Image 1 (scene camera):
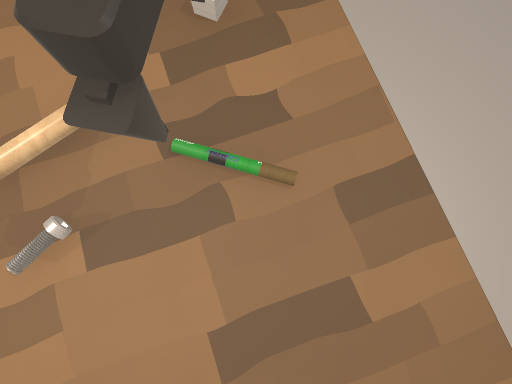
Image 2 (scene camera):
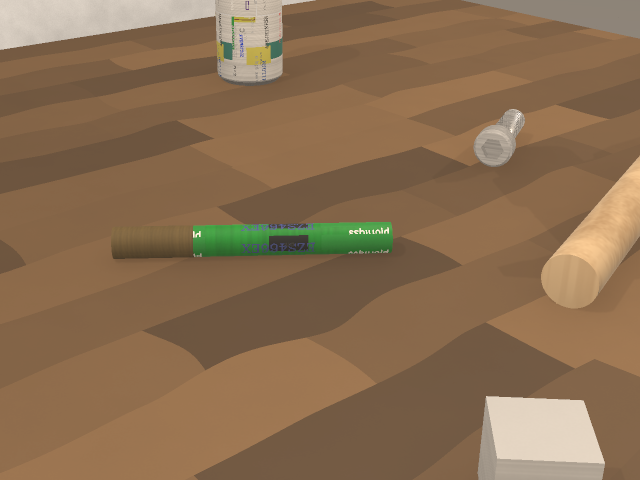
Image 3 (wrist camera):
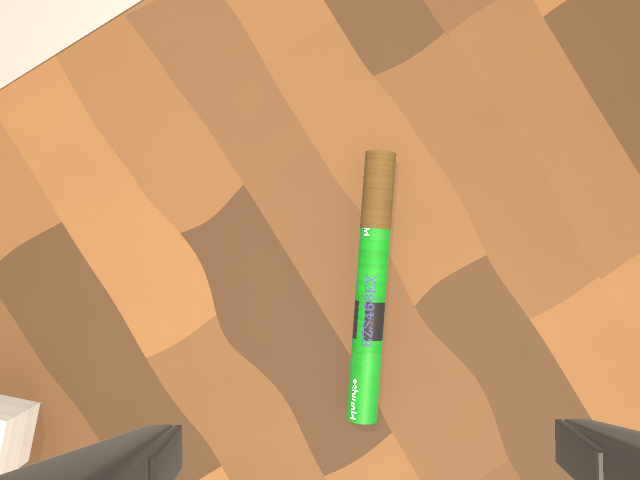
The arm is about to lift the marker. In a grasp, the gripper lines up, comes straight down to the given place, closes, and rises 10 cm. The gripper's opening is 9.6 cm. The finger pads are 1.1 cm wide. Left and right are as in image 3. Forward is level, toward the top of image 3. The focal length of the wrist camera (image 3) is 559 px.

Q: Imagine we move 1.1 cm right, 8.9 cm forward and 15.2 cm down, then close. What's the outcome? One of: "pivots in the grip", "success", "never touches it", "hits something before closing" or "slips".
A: success

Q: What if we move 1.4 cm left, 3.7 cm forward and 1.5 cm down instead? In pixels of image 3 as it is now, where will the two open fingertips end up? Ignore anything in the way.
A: (146, 298) and (481, 292)

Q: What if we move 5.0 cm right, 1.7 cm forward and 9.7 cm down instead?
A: (356, 325) and (579, 322)

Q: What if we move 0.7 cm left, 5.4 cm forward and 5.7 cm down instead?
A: (204, 238) and (469, 233)

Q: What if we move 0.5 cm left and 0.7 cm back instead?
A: (163, 473) and (535, 468)

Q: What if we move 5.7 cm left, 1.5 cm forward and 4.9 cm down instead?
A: (55, 352) and (331, 347)
